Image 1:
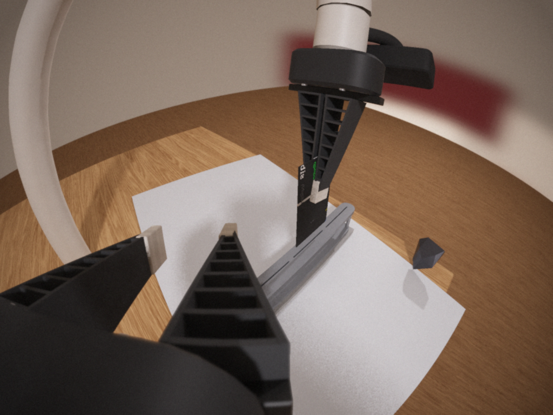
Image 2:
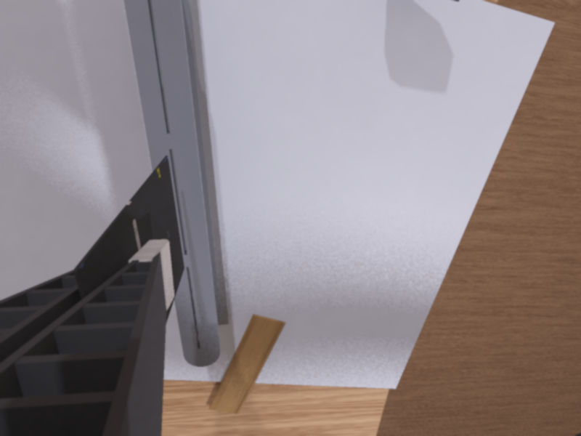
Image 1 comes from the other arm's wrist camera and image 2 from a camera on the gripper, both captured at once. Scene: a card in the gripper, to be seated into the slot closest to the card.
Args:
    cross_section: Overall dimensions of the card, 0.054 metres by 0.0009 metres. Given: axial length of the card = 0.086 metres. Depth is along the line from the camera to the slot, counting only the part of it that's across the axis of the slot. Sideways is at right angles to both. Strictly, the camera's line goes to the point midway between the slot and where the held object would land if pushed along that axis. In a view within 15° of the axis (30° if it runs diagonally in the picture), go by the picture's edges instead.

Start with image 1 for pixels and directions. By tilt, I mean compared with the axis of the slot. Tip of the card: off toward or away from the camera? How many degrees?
Toward, 2°

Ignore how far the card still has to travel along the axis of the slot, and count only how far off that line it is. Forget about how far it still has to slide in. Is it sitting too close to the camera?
No

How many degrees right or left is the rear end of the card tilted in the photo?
4° left.

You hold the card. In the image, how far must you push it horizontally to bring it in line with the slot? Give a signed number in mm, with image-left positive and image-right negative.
+1.1 mm

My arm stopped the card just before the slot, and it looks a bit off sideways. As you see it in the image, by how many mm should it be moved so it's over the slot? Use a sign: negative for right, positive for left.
+1.1 mm

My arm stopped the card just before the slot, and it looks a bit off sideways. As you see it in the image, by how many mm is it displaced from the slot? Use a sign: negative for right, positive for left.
-1.1 mm
